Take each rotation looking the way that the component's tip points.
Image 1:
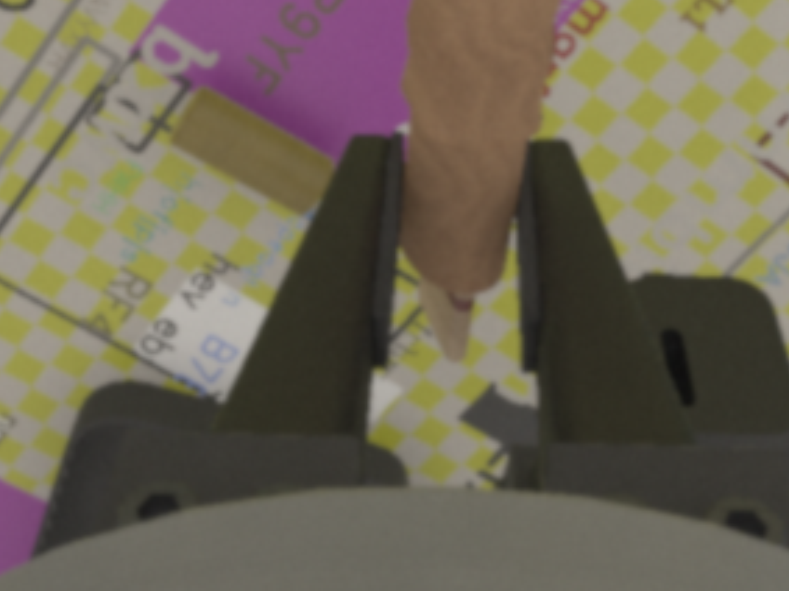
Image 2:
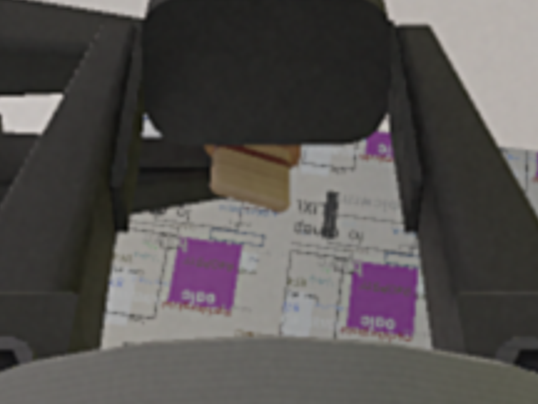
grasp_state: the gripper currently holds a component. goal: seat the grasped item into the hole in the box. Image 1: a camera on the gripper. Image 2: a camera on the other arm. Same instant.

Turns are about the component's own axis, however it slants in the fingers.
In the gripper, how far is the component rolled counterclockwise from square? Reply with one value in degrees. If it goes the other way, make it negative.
21
